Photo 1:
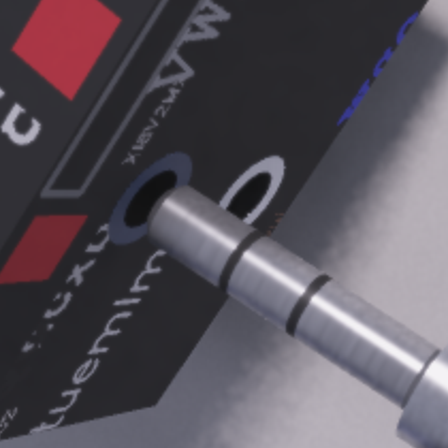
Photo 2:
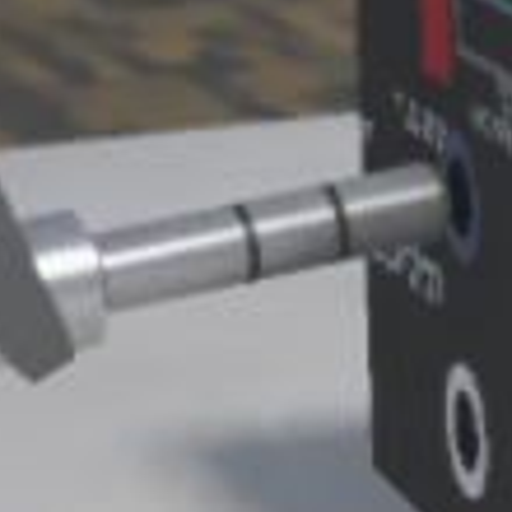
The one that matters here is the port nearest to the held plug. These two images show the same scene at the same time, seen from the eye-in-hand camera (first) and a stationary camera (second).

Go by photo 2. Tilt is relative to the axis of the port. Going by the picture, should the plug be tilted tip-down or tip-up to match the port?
tip-down

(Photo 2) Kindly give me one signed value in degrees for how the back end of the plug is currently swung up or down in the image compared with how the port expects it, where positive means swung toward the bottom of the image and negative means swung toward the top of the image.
+6°

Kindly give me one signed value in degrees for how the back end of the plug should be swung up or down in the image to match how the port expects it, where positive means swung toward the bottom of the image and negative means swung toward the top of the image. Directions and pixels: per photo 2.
-6°

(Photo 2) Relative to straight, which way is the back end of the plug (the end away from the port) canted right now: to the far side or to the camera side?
Camera side
